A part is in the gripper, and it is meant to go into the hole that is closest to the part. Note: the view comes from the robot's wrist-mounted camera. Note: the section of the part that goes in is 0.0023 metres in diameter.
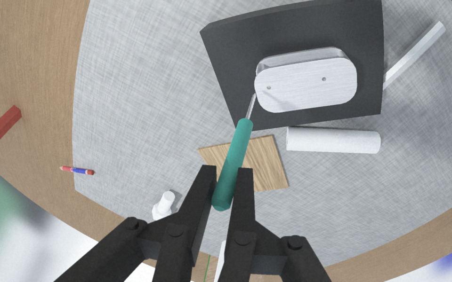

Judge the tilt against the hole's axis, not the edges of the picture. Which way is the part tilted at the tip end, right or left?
Right

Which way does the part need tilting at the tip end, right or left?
Left

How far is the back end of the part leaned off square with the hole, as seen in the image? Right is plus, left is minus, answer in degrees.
-5.4°

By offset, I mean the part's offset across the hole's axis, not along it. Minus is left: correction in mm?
9 mm

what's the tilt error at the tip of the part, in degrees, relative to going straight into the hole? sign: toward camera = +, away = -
+3.7°

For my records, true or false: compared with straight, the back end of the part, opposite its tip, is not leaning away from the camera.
False
